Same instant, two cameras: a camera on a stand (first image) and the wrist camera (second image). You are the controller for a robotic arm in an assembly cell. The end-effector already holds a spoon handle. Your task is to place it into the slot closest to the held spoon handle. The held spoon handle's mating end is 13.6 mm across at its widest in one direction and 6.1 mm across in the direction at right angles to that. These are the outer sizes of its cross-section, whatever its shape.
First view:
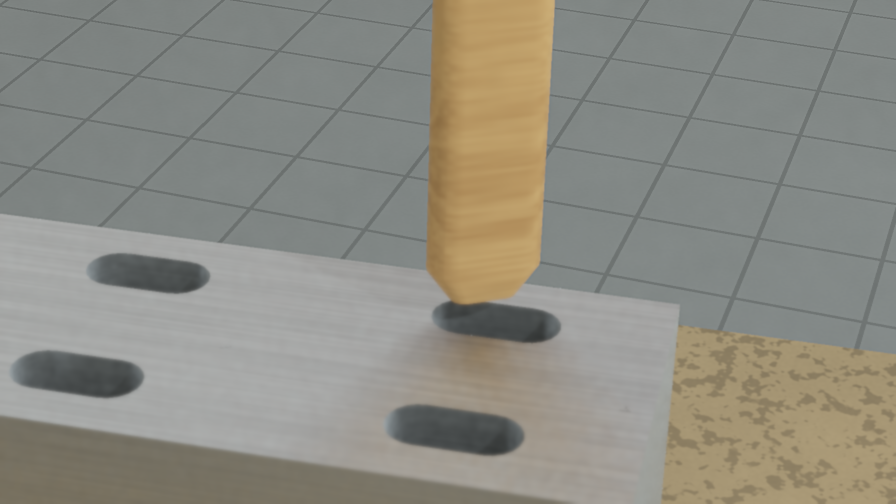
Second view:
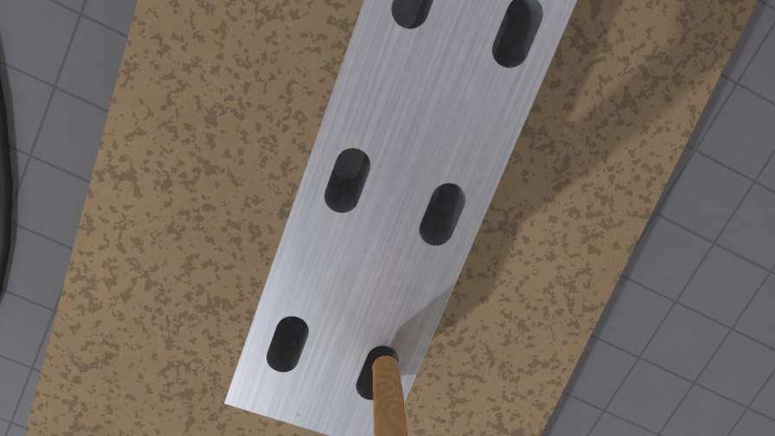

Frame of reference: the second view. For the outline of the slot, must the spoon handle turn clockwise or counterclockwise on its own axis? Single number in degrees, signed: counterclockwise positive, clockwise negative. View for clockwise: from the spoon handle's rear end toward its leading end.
-29.7
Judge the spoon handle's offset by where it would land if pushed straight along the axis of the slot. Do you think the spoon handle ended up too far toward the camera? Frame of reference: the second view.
Yes
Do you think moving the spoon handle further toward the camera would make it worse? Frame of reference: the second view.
Yes
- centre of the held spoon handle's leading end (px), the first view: (481, 293)
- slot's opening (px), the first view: (496, 320)
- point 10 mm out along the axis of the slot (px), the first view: (499, 246)
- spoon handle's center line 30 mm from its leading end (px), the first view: (491, 59)
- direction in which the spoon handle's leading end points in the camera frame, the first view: [-0.03, 0.87, 0.49]
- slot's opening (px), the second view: (377, 373)
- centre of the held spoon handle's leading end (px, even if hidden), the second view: (387, 372)
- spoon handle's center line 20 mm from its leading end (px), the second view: (390, 420)
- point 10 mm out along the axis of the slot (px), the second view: (377, 395)
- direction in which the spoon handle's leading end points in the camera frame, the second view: [-0.03, -0.28, 0.96]
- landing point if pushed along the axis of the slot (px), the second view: (387, 368)
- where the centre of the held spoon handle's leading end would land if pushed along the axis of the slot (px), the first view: (481, 310)
